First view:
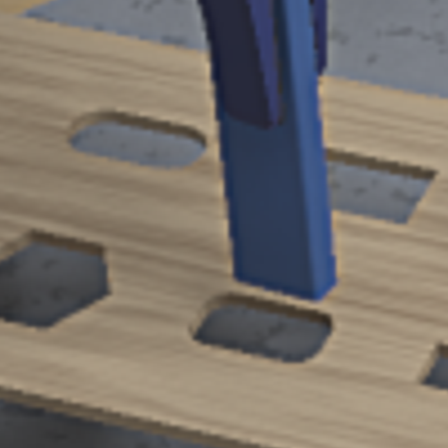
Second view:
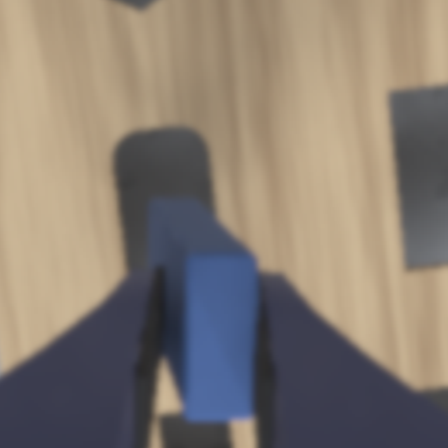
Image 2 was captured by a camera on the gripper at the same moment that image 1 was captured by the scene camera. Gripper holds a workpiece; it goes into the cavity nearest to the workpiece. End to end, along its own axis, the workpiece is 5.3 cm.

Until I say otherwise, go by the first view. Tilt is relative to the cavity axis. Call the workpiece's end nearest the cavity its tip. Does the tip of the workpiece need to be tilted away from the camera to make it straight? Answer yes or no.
yes

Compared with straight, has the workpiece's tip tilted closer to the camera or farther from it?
Closer to the camera.

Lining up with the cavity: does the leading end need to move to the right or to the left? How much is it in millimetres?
Left, 4.1 mm

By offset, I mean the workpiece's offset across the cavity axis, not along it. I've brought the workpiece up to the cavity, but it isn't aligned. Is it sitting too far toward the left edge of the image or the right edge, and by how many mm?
The right edge, 4.1 mm

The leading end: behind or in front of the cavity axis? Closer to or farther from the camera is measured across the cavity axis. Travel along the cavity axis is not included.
In front

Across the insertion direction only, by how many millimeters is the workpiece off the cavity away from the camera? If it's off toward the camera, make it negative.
-1.6 mm

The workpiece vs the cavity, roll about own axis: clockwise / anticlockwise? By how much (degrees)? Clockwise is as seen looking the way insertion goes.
Clockwise, 8°
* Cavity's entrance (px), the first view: x=261, y=327
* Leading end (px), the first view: x=286, y=283
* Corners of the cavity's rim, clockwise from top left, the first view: x=213, y=288, x=342, y=315, x=310, y=367, x=180, y=339
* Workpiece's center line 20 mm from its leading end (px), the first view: x=273, y=162
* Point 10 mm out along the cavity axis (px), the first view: x=255, y=273
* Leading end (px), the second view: x=173, y=259
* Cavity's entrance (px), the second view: x=166, y=210
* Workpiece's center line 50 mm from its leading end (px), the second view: x=217, y=330
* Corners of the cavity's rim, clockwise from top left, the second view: x=107, y=133, x=205, y=121, x=225, y=285, x=129, y=297
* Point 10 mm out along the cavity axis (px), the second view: x=164, y=224
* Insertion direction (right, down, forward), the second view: [0.05, -0.20, 0.98]
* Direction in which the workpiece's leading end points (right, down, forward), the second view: [-0.05, -0.13, 0.99]
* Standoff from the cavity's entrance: 8.9 mm
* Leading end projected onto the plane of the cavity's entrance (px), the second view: x=175, y=245
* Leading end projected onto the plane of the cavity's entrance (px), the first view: x=291, y=331
